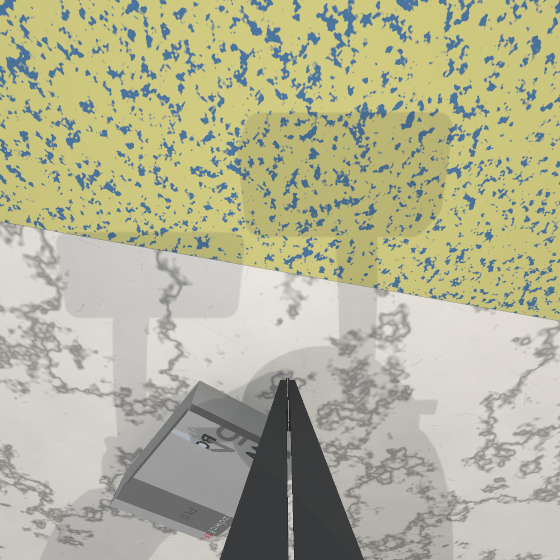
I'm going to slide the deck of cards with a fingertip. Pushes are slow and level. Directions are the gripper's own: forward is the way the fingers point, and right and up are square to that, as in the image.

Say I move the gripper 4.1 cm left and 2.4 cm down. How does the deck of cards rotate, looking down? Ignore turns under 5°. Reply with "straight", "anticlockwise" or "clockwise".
anticlockwise

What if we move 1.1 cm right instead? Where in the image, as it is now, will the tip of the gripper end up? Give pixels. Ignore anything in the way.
[312, 388]

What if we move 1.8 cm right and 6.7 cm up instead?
[335, 247]

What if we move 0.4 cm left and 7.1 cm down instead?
[282, 484]

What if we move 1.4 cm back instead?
[288, 415]
